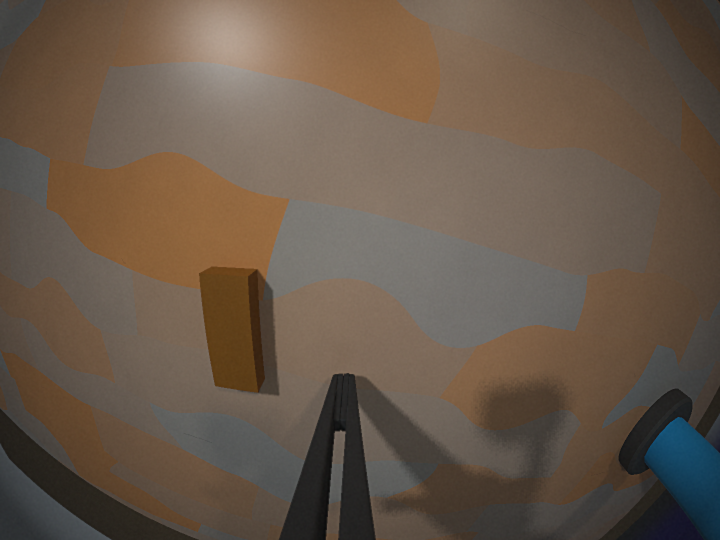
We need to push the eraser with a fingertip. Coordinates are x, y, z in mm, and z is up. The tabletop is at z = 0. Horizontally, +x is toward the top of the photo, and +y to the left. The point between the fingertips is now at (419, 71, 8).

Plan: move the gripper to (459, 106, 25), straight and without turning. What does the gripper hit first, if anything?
Nothing
